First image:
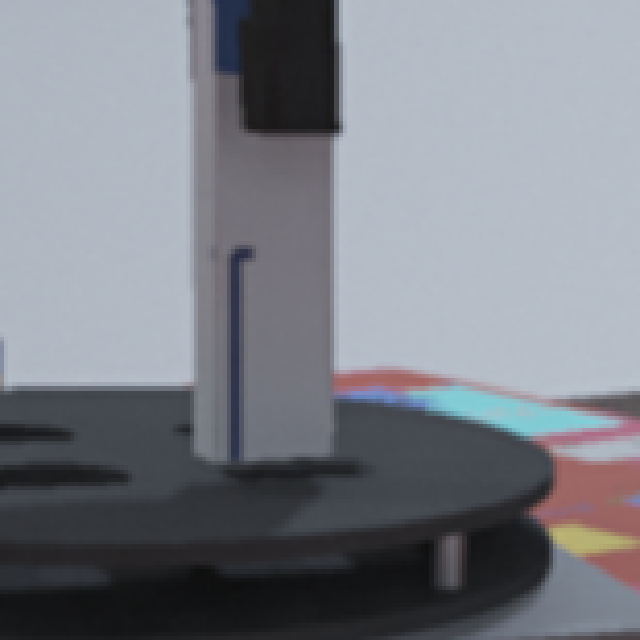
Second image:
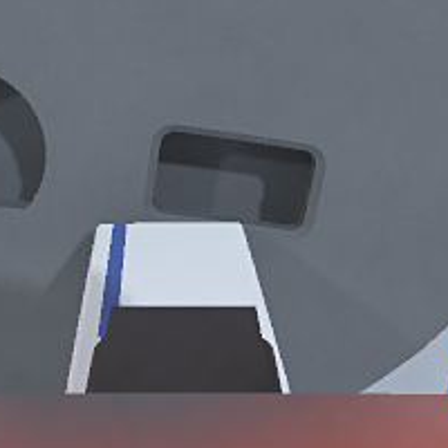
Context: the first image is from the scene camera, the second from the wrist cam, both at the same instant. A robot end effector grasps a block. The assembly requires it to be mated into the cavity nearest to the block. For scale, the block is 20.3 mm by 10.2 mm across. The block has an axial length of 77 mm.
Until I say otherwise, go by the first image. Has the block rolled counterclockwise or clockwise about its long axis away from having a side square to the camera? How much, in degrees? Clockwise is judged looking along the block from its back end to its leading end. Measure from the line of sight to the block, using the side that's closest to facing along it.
22° counterclockwise
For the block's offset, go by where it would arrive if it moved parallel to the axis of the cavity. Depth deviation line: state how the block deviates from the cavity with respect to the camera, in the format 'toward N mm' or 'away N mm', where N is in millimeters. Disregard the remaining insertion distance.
toward 12 mm
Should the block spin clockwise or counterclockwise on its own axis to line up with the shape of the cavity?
clockwise
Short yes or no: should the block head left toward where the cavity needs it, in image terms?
No
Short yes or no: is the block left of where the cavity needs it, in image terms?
Yes
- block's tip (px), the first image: (264, 455)
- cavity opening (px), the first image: (296, 468)
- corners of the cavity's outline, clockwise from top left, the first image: (219, 464), (351, 459), (371, 472), (237, 478)
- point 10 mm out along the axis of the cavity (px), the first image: (296, 411)
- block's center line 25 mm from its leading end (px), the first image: (264, 306)
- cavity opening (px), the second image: (235, 184)
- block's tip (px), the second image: (169, 256)
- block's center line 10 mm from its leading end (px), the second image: (171, 284)
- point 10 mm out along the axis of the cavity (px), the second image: (242, 205)
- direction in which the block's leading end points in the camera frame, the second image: [-0.03, -0.55, 0.83]
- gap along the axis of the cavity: 5 mm
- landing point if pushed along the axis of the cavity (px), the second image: (169, 244)
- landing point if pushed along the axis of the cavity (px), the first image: (264, 482)
